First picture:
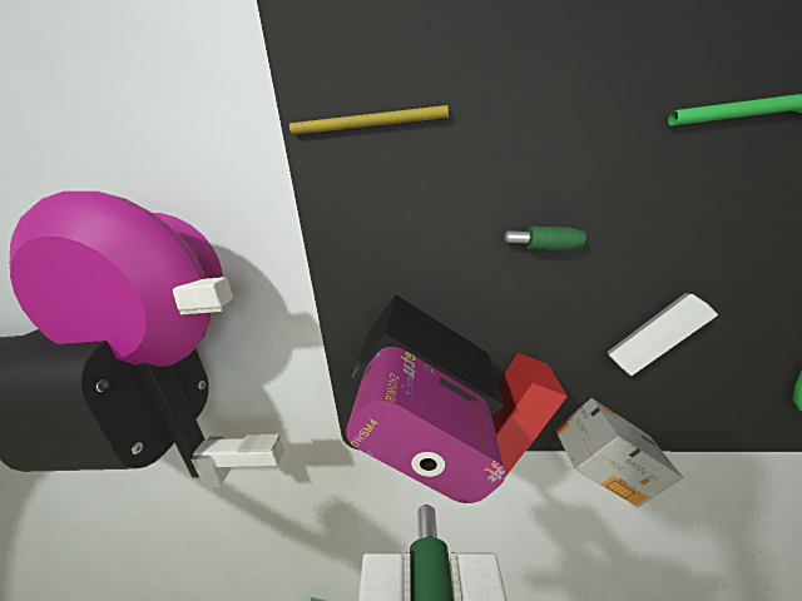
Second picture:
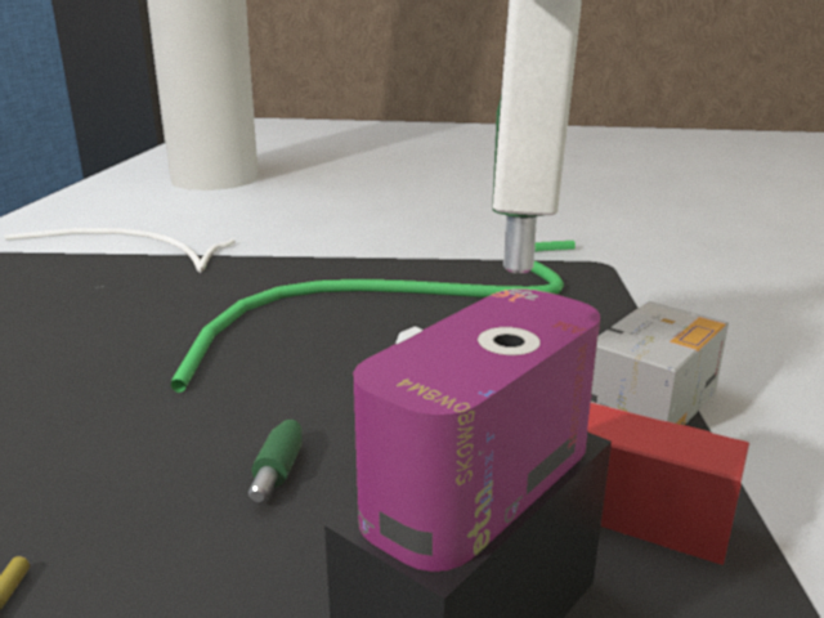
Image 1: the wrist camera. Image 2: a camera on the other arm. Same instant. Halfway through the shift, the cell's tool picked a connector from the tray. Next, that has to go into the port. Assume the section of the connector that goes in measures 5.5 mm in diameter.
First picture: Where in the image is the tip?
(426, 508)
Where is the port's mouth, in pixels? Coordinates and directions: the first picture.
(428, 464)
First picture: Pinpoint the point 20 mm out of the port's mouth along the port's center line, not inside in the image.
(428, 525)
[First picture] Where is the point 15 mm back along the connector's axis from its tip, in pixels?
(429, 566)
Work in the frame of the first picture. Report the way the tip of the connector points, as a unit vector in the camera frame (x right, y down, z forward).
[0.00, -0.37, 0.93]
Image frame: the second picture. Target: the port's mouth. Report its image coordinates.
(508, 340)
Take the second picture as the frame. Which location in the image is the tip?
(518, 270)
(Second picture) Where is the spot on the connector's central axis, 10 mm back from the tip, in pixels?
(521, 216)
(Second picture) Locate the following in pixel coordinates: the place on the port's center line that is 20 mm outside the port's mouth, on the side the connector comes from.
(514, 241)
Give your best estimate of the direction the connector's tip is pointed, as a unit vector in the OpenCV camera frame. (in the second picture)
[-0.01, 0.94, 0.34]
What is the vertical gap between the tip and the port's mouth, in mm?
14.7
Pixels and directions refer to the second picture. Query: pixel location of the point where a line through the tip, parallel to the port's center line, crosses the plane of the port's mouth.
(513, 342)
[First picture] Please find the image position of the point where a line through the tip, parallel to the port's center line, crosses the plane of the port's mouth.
(426, 466)
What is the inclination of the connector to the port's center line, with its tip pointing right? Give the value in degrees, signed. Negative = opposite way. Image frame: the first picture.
-4
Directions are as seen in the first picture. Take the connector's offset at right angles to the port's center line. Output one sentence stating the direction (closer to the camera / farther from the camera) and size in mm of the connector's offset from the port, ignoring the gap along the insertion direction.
The connector is 0.9 mm farther from the camera.
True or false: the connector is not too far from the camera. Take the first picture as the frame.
False
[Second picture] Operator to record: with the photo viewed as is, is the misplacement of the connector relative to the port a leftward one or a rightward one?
Rightward
